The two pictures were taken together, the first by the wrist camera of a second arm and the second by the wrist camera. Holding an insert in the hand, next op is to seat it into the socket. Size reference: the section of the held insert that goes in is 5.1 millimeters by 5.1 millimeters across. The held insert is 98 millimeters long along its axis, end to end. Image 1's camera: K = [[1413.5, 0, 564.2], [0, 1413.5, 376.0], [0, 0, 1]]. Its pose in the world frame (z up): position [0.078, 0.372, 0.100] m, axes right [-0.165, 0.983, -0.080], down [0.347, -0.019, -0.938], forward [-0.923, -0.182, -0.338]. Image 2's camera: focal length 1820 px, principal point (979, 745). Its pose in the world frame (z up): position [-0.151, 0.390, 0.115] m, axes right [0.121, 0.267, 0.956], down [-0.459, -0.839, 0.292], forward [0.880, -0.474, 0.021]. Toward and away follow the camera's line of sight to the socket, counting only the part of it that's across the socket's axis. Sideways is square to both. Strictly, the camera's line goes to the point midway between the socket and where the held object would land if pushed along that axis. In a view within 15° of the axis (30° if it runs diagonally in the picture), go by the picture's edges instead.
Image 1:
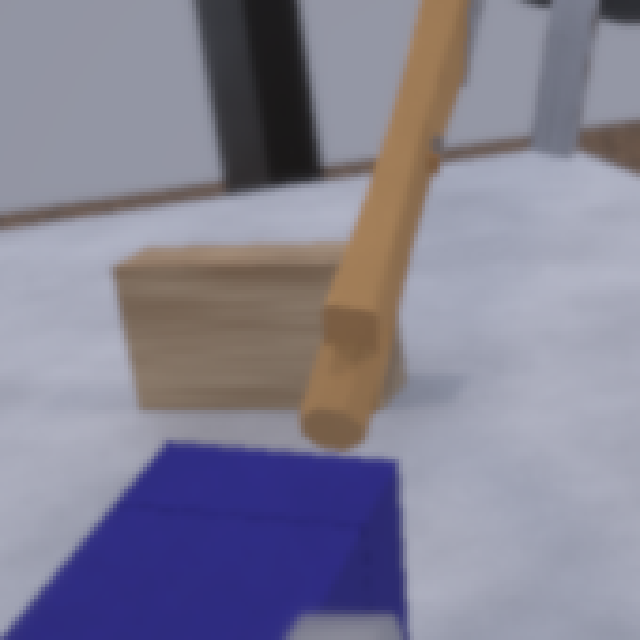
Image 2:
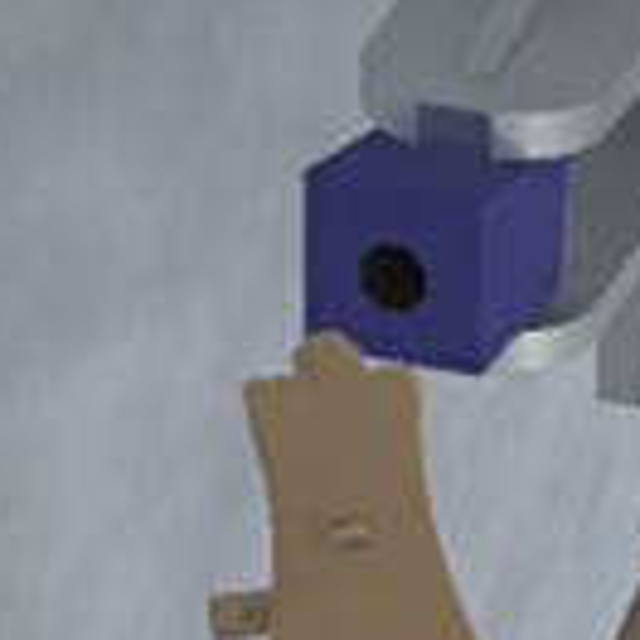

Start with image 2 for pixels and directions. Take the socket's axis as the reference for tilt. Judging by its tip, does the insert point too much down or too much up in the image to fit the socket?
up

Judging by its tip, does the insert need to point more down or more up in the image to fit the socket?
down

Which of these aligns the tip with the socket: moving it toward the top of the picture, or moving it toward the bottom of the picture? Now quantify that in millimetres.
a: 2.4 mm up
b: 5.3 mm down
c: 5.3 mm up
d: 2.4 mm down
a

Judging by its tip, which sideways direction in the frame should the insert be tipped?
Right
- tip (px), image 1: (331, 430)
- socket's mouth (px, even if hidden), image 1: (293, 548)
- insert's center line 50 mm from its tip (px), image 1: (440, 47)
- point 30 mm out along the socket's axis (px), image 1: (408, 355)
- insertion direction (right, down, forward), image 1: [-0.16, 0.44, -0.89]
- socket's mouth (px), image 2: (392, 278)
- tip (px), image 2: (327, 362)
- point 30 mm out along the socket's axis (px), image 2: (263, 387)
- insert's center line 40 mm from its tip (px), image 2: (366, 608)
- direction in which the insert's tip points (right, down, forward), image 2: [-0.34, -0.54, 0.77]
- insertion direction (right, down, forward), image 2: [0.02, -0.49, 0.87]
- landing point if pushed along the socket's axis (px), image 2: (391, 306)
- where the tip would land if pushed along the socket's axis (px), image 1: (258, 546)

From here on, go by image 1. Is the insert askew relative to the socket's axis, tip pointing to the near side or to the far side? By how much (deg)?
far side, 18 degrees

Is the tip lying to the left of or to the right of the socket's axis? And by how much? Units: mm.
left, 2.1 mm

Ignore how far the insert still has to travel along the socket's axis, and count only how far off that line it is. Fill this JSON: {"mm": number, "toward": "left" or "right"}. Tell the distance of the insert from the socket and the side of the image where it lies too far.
{"mm": 2.1, "toward": "left"}
